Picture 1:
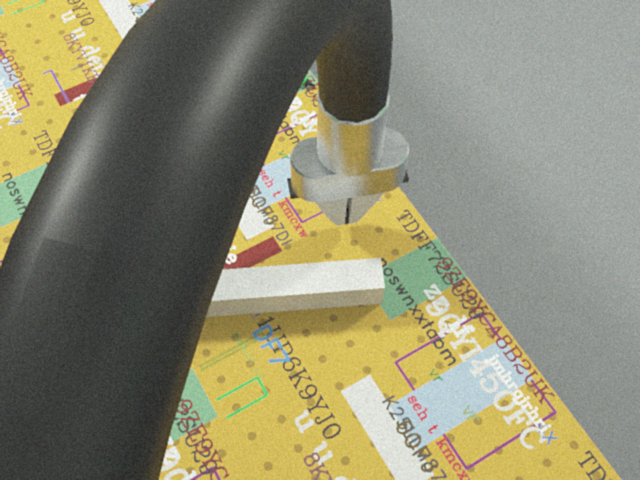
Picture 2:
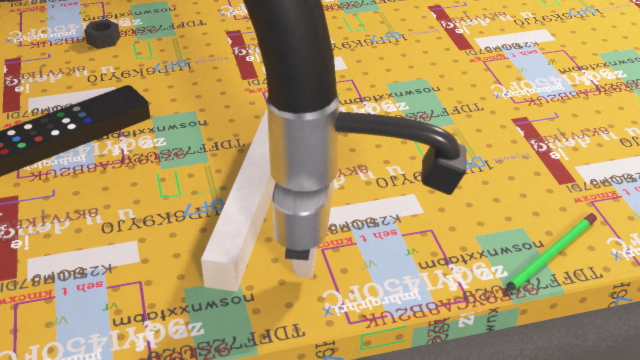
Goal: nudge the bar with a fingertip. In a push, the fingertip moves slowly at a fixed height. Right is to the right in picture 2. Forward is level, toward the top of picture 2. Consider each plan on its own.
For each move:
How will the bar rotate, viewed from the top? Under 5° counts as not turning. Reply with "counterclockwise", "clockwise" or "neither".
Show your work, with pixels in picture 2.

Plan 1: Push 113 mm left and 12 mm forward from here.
Center of mass: (253, 191)
Path: (305, 270) to (159, 259)
Looking along the push, its line passes 85 mm left of the center of mass.
Pushing on the left turns it clockwise.
Answer: clockwise

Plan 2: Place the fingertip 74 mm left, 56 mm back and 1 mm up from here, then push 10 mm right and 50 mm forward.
Center of mass: (253, 191)
Path: (200, 324) to (220, 275)
The line of the push goes through the center of mass.
That leaves almost no lever to turn it.
Answer: neither
